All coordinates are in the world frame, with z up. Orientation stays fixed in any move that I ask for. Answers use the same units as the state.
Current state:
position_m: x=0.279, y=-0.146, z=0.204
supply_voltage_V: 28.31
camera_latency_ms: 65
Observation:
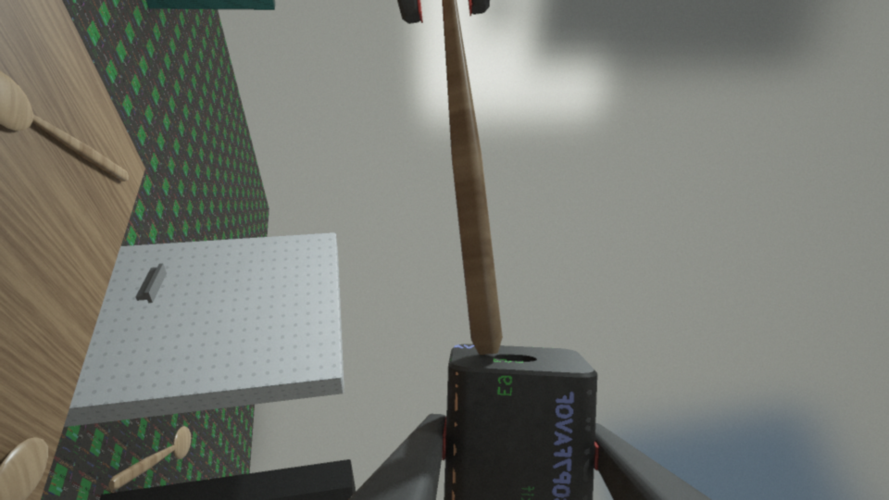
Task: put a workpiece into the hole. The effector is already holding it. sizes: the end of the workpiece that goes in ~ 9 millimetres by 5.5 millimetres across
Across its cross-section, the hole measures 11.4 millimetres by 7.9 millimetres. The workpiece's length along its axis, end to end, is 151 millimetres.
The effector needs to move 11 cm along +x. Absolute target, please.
x=0.389, y=-0.146, z=0.204
